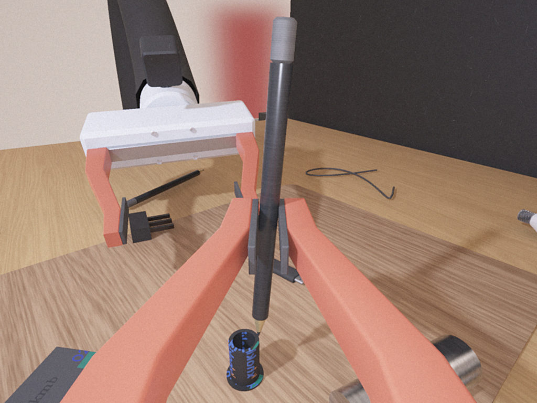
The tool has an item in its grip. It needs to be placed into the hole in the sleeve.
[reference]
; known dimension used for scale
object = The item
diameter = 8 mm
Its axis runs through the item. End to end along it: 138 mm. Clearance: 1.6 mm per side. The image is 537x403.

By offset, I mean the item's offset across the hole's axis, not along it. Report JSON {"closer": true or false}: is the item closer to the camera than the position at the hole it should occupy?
{"closer": false}

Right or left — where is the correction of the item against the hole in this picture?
Left

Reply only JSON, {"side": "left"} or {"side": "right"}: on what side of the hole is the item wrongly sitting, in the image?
{"side": "right"}

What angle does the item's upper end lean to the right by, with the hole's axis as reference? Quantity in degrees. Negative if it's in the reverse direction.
4

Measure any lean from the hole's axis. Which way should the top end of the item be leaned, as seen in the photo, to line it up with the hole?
Left

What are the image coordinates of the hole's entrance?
(243, 340)

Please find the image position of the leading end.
(258, 335)

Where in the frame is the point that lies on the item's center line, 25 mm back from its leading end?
(261, 294)

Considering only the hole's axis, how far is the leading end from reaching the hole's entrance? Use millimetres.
1.2 mm

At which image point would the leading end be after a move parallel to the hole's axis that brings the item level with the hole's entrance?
(258, 337)

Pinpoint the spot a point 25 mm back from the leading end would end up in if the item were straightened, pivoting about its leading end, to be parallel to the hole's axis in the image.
(257, 294)
